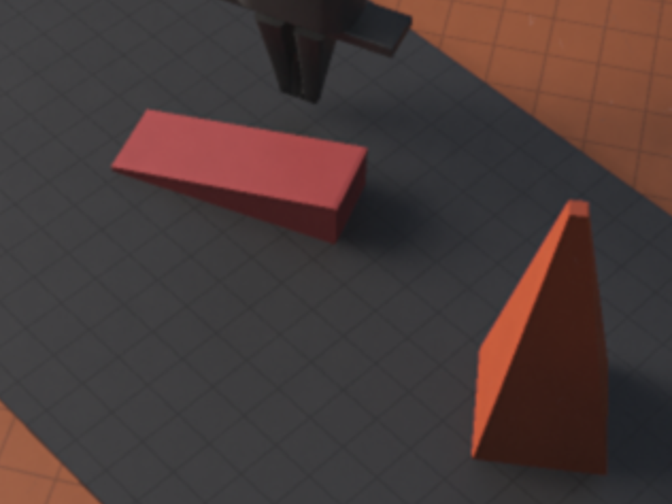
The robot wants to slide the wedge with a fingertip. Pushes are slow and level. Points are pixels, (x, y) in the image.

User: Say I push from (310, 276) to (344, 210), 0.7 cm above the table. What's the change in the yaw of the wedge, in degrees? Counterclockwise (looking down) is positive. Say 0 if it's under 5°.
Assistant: 16
